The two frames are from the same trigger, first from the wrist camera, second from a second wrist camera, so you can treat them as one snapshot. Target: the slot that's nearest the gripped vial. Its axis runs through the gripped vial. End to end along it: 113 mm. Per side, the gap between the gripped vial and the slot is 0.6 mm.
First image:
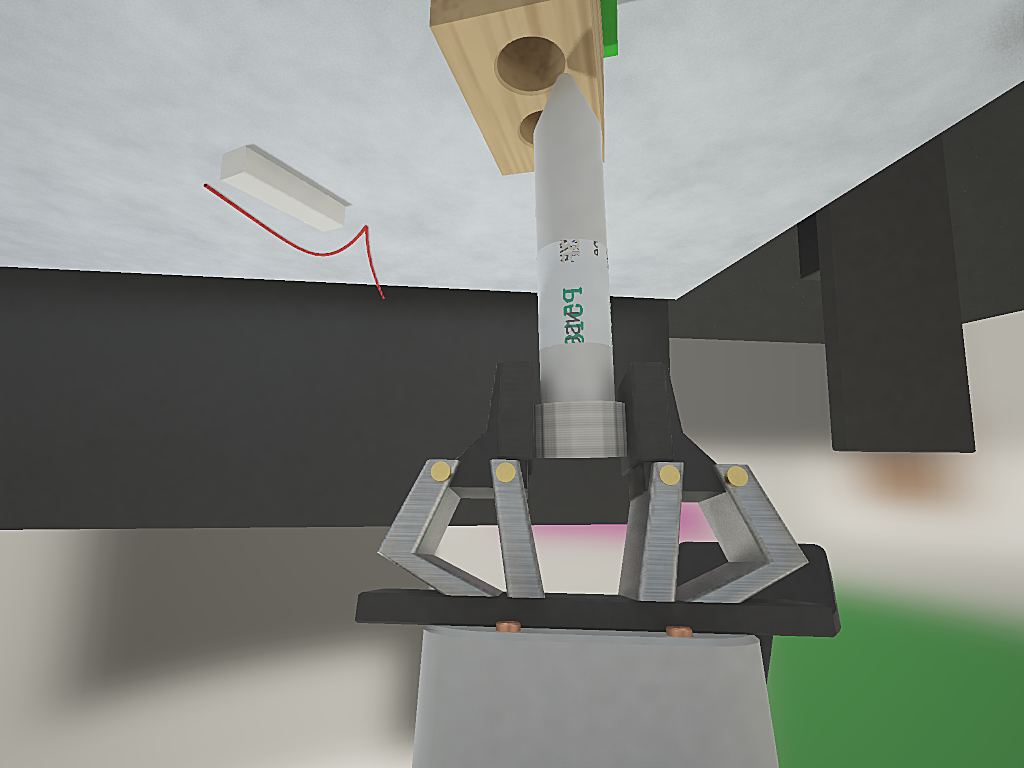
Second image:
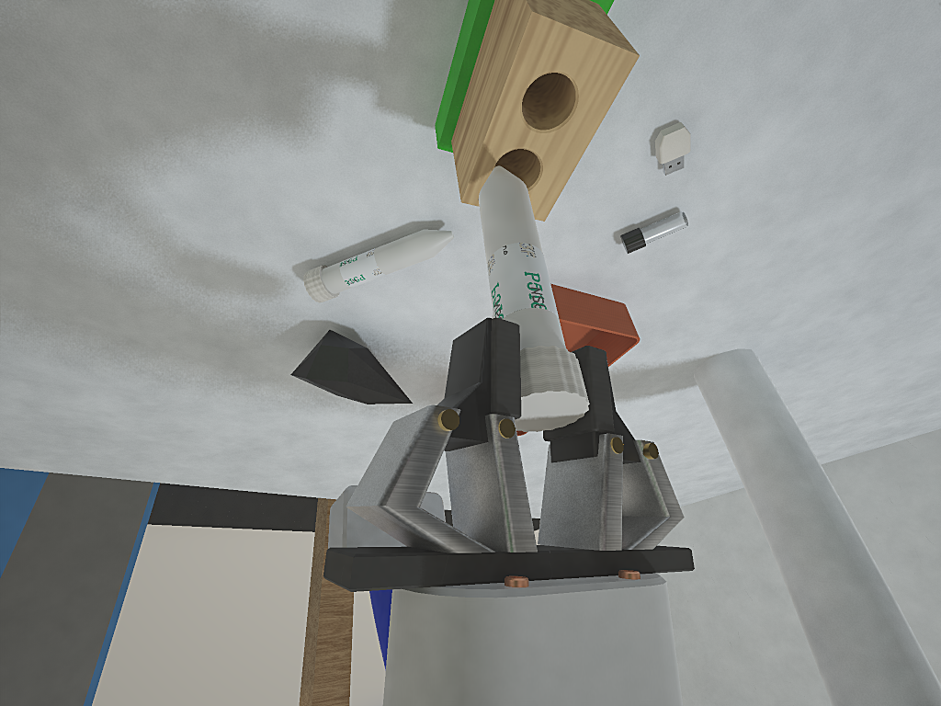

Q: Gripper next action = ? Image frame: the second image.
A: Swing the gripped vial's tail end 2° to the right, pivoting on its tip. Move the gripped vial 7.5 mm to the right and 7.1 mm away from the viewer. Then guide it straight in.
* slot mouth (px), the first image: (531, 68)
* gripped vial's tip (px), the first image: (564, 79)
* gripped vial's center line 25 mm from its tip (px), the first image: (567, 155)
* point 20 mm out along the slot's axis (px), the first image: (530, 128)
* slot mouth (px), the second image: (517, 173)
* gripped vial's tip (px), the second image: (498, 171)
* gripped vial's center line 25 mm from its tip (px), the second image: (505, 208)
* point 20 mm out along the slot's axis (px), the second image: (525, 201)
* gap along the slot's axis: 4.8 mm
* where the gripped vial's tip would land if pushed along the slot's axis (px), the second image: (496, 165)
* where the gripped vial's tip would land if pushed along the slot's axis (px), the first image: (564, 65)
